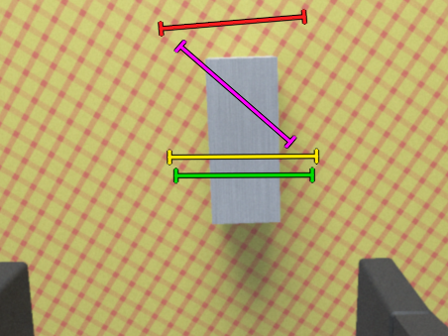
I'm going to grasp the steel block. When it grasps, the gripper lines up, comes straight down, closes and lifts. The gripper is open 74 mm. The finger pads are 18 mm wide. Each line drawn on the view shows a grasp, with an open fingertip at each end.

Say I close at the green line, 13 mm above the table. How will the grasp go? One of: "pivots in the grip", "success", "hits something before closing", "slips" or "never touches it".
success
